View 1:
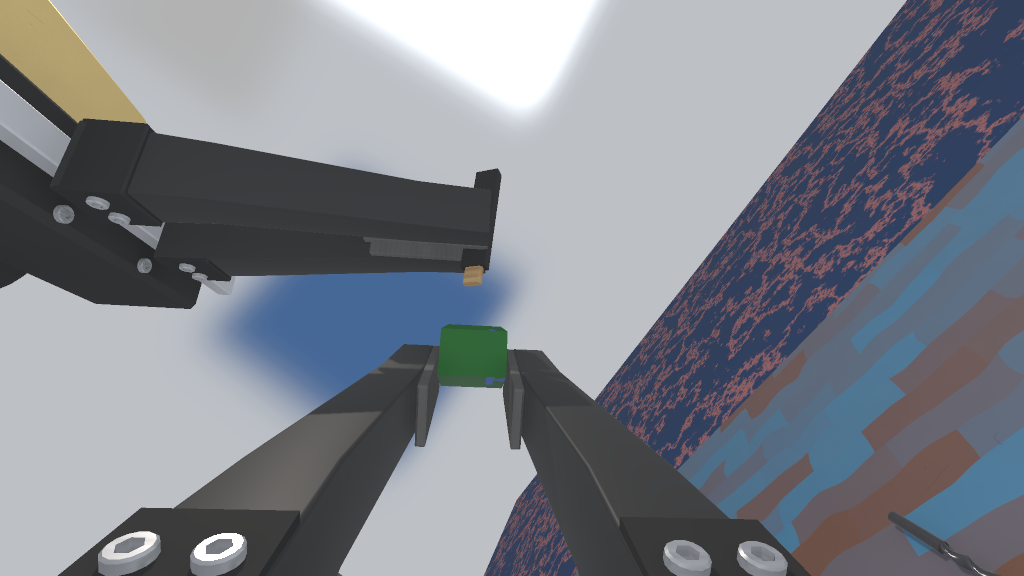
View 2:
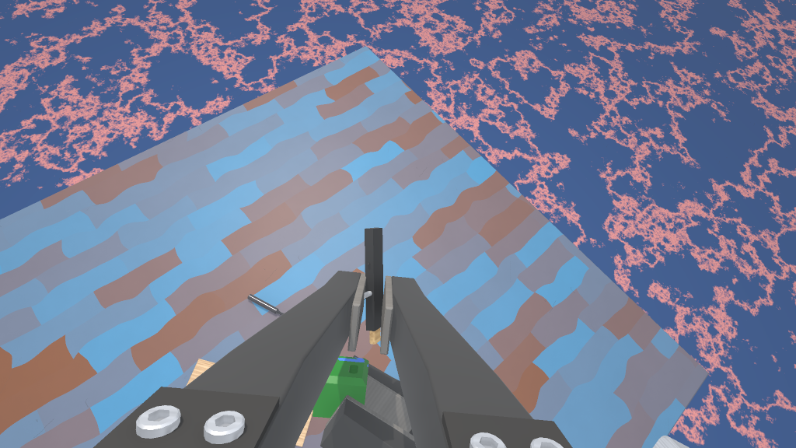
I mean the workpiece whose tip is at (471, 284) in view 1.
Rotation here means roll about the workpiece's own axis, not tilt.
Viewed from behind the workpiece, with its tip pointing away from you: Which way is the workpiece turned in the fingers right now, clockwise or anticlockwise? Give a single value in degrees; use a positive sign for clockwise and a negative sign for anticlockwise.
26
